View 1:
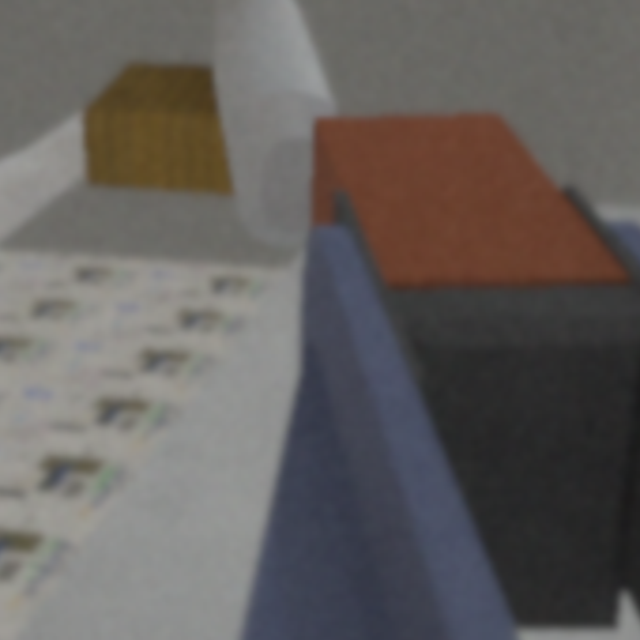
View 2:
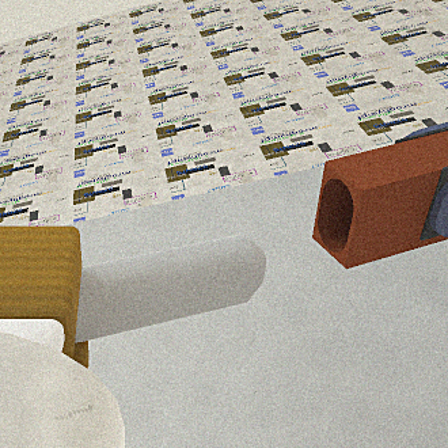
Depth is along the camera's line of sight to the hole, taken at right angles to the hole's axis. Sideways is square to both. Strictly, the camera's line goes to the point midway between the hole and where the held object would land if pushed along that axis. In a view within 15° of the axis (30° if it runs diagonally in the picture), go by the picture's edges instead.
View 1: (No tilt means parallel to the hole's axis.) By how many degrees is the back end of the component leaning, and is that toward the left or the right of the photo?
2°, toward the right.

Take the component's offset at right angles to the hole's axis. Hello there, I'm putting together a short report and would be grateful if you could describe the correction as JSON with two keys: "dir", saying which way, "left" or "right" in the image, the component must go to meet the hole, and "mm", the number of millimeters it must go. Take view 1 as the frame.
{"dir": "right", "mm": 6.8}

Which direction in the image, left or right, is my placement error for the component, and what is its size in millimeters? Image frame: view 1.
Left, 6.8 mm

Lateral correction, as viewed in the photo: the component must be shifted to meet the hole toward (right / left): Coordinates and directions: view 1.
Right

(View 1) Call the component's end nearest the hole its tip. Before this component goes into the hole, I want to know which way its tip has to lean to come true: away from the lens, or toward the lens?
Toward the lens

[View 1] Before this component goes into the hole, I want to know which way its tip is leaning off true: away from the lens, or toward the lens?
Away from the lens

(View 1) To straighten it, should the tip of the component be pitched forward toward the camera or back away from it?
The tip should be pitched forward toward the camera.
